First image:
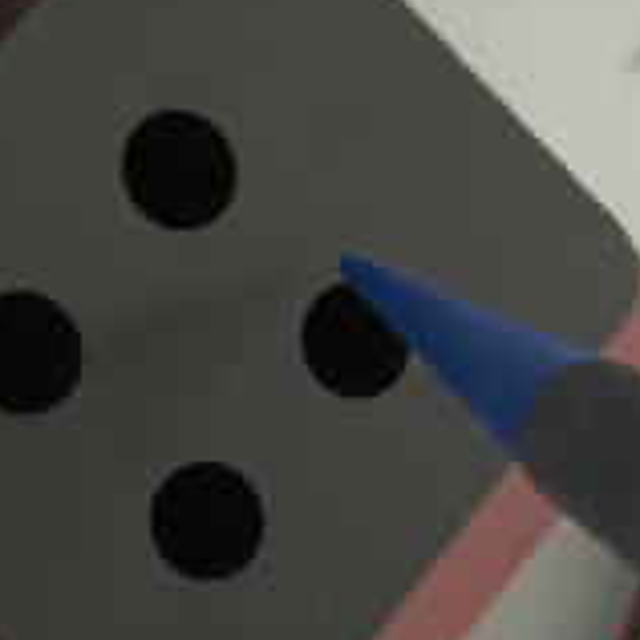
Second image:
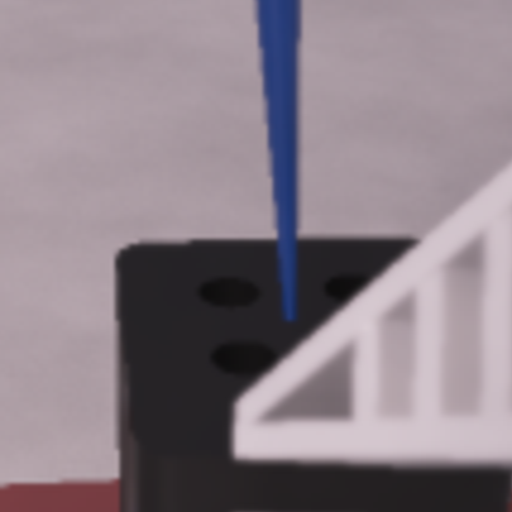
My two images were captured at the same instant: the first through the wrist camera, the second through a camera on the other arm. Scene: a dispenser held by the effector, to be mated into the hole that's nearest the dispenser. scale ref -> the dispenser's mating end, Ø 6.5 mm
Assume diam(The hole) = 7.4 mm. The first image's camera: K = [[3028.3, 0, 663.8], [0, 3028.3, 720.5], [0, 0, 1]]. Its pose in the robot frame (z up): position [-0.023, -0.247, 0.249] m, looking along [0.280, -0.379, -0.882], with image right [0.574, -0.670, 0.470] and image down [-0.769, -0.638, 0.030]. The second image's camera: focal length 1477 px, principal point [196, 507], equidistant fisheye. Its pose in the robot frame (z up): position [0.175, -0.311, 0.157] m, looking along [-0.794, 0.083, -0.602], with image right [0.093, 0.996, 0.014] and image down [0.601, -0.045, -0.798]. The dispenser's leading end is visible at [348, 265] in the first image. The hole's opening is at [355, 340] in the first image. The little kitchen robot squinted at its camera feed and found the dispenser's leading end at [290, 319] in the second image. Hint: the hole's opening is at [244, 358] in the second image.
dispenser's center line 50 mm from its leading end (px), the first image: [574, 422]
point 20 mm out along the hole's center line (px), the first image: [489, 311]
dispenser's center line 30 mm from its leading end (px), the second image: [279, 40]
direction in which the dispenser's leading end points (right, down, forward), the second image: [0.05, 0.94, 0.34]
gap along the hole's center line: 5 mm
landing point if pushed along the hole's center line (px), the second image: [287, 362]
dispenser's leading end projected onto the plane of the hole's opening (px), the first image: [315, 274]
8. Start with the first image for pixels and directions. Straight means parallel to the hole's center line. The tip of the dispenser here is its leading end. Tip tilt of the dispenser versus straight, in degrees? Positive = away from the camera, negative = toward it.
+13.3°
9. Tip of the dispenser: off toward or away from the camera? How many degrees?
Away, 13.3°
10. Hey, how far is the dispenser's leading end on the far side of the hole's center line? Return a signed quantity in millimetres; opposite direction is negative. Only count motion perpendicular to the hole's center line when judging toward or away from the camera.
-2
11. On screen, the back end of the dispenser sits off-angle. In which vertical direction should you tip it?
Up
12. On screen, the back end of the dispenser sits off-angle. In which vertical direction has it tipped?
Down
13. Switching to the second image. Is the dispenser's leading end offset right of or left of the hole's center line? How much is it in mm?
right, 5 mm
